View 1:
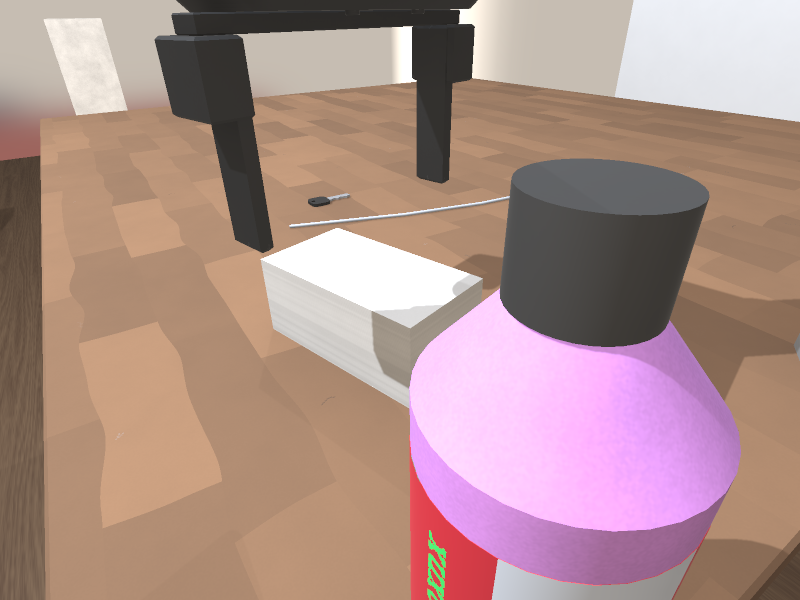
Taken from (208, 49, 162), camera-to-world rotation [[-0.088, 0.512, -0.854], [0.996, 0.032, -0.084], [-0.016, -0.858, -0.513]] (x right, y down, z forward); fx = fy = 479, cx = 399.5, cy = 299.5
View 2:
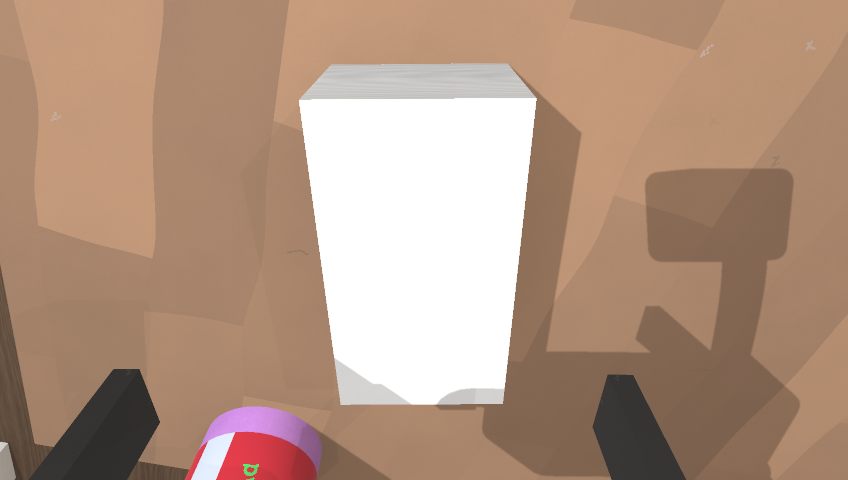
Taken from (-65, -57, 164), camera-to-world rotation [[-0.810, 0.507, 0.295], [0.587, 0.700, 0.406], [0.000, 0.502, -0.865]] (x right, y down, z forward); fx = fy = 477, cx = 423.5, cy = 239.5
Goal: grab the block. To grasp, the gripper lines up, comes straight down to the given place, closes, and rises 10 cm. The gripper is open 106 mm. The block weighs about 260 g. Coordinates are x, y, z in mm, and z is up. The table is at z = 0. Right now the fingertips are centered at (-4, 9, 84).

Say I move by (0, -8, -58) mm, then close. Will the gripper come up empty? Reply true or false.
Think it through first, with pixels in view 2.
Open fingertips: (220, 243) and (534, 247)
Their height above the table: 26 mm
Way in: clear.
The fingers overlap it by 21 mm from their tips.
Width at the pads: 57 mm
Once gripped, the pads press on it head-on.
Weight: about 260 g
Center of mass: (420, 241), 1 mm horizontally from the middle of where it's gripped
The pads can hold that.
Answer: false

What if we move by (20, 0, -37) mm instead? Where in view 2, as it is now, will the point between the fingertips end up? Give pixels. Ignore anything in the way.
(336, 329)

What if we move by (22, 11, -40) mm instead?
(355, 346)

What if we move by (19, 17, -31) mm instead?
(372, 371)

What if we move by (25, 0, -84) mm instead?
(346, 258)

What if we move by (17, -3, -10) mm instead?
(323, 385)

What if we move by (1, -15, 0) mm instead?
(330, 359)

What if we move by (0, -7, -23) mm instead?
(367, 314)

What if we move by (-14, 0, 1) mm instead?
(422, 373)
